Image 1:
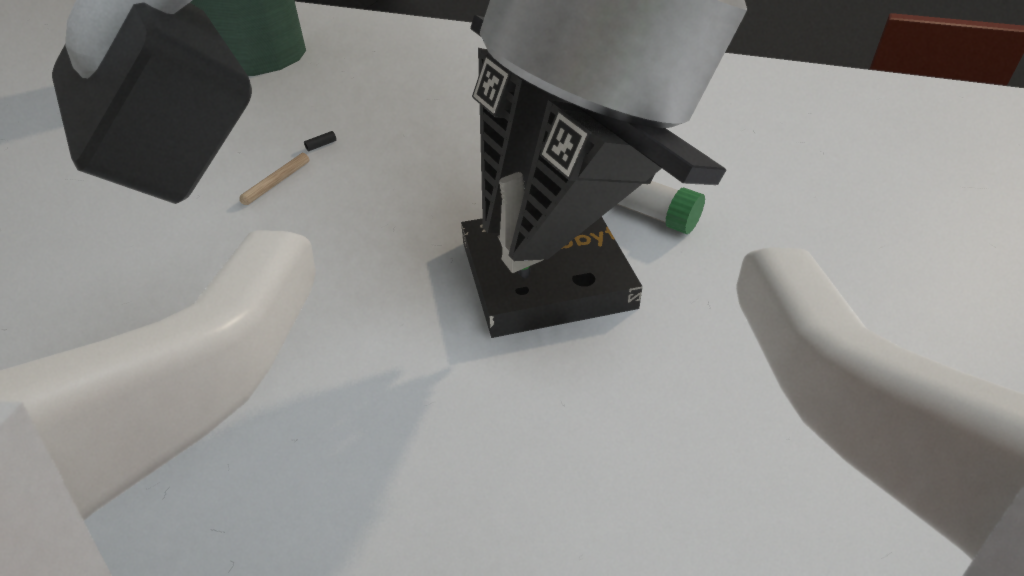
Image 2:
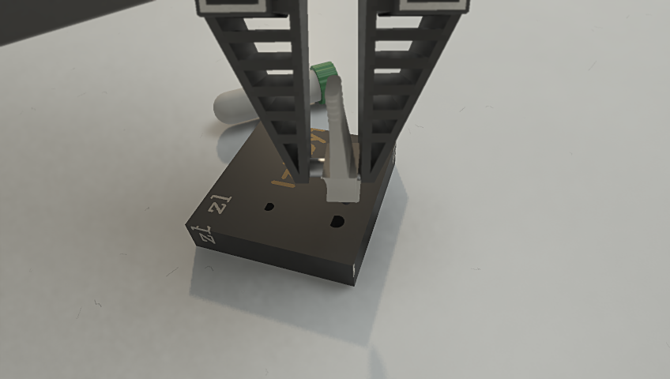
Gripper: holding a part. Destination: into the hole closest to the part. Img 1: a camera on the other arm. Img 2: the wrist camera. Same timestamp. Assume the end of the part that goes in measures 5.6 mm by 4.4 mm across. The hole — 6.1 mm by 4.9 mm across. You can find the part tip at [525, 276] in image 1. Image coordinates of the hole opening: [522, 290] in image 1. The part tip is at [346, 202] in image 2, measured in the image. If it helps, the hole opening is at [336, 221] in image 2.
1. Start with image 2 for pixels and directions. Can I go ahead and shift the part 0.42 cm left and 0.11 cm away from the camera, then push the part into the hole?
Not yet. Tilt the part's top 5 deg away from the camera, pivoting on its lower end. Turn it 12 deg clockwise, as seen from its top. Then make that move, and guide it straight in.
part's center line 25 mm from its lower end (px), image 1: [518, 230]
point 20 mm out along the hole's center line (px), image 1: [521, 255]
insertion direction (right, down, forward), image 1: [0.04, 0.74, 0.67]
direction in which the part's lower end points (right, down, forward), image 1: [0.13, 0.72, 0.69]
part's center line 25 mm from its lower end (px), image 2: [340, 153]
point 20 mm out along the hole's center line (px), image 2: [332, 184]
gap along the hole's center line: 1.18 cm
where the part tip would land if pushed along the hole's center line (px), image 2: [347, 222]
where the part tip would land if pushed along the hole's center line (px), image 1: [525, 296]
